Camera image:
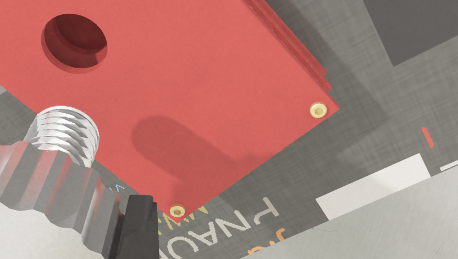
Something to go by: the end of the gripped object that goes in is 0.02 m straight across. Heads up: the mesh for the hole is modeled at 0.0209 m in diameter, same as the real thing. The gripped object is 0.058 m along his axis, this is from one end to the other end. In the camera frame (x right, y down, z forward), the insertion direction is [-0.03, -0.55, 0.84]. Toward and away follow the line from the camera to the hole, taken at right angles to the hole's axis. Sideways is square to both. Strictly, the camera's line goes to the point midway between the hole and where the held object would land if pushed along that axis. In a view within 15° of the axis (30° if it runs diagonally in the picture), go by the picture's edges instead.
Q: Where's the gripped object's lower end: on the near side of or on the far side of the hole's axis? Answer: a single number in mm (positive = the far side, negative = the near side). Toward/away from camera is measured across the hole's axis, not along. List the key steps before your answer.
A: Tip at (67, 131), hole at (74, 44)
Gap along the axis ≈ 25.3 mm
Pushed straight in, it lands at (84, 90)
Its miss has a component of 37.5 px to the far side
Scale that way ≈ 2.66 px/mm
Offset = 37.5 / 2.66 = 14.1 mm
=> 14.1

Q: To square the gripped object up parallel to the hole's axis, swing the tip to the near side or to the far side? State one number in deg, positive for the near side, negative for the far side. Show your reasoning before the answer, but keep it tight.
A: Tip at (67, 131)
30 mm back along its center line: (38, 198)
If it were straight, that would be at (40, 197)
The difference has a component of 1.5 px to the far side
At about 3.0 px/mm, that's 1.5 / 3.0 = 0.5 mm
Its rear end leans asin(0.5 / 30) = 1° that way, so its tip points to the near side
=> -1
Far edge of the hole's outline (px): (63, 70)
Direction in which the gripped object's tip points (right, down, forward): [-0.01, -0.56, 0.83]
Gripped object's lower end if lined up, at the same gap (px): (55, 82)
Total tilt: 1 degree
